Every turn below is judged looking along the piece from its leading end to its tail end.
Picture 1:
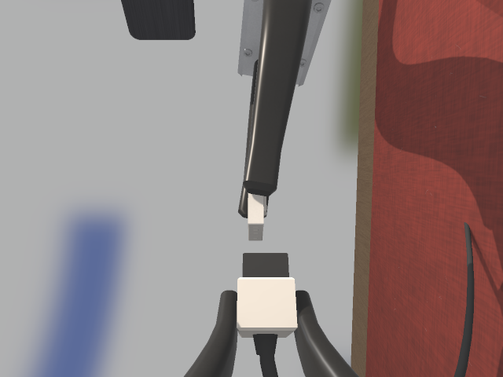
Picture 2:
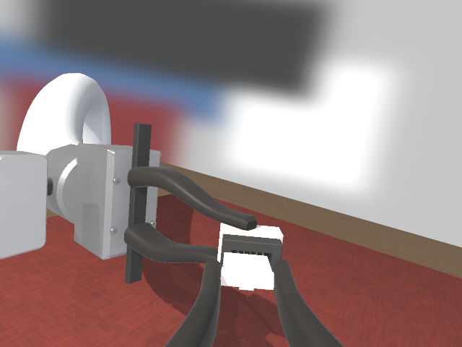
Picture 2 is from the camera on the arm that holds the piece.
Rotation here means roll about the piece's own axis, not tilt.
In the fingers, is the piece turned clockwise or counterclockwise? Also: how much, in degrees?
6° counterclockwise
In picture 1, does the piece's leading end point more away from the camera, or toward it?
Toward
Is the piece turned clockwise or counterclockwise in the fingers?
Counterclockwise
